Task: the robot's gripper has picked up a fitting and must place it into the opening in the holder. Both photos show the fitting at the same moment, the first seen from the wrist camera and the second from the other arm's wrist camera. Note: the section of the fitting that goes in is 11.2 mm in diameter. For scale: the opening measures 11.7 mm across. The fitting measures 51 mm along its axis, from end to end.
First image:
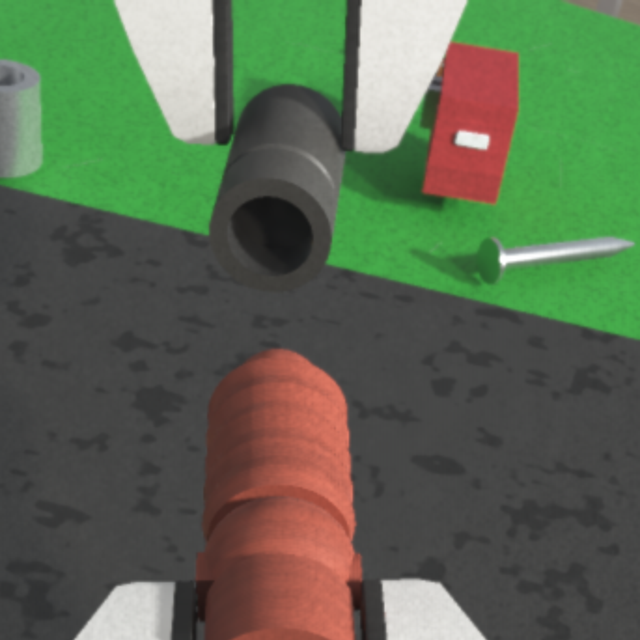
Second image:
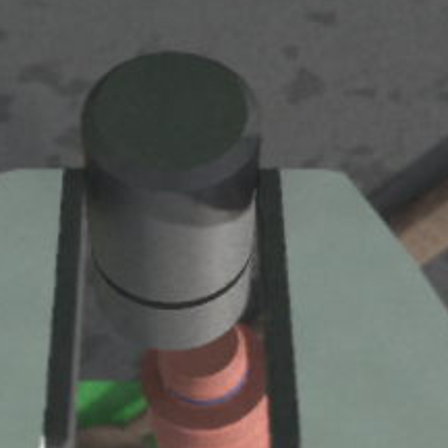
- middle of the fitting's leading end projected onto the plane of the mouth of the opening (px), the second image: (202, 235)

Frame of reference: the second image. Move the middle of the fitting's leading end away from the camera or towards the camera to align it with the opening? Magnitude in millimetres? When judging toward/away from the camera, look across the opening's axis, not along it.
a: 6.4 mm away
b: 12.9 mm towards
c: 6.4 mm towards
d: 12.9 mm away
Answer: c
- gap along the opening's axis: 23.8 mm

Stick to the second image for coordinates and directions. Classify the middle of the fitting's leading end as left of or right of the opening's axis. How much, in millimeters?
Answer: right, 3.3 mm

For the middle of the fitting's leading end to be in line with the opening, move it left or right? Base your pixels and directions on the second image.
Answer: left
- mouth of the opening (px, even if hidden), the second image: (171, 283)
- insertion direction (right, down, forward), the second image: [0.00, -0.57, -0.82]
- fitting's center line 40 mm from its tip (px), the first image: (279, 607)
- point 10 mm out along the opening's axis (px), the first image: (261, 277)
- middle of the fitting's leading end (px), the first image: (277, 382)
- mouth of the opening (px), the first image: (270, 237)
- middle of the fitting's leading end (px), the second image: (199, 343)

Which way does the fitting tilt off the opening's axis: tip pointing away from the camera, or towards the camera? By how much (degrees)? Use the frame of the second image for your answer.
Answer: away, 0.6 deg

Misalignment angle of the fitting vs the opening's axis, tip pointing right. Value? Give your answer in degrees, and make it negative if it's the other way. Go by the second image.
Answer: -6.6

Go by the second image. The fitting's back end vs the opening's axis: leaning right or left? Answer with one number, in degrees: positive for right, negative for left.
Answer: 6.6
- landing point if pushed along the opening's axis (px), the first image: (295, 280)
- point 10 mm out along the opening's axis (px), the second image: (171, 330)

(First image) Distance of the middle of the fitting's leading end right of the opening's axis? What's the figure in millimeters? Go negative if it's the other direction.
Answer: 4.6

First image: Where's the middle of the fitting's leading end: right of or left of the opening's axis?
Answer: right
